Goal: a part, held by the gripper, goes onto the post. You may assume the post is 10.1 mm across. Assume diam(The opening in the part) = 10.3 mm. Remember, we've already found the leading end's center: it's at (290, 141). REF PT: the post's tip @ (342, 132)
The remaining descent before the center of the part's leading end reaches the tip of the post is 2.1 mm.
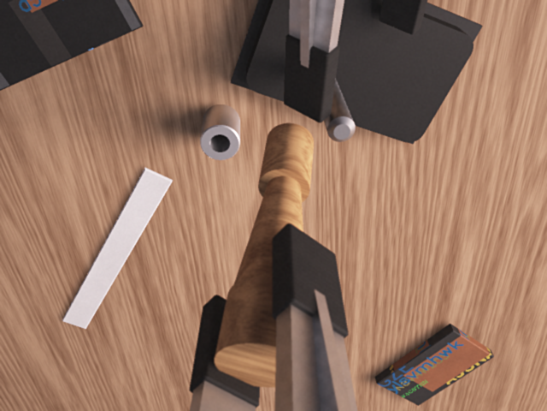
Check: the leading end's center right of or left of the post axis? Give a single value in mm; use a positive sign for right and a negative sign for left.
-18.4

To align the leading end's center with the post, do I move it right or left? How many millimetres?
18.4 mm right

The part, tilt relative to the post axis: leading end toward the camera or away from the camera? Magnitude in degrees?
8° toward

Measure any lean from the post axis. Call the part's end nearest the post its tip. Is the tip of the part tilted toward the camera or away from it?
toward

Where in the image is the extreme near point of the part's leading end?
(283, 122)

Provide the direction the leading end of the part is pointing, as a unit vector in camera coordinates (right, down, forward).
[0.11, -0.71, 0.69]

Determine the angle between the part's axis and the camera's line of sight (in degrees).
39

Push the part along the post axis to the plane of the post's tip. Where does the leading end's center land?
(289, 138)

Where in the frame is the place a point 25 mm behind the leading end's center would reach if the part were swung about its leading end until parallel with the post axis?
(296, 179)
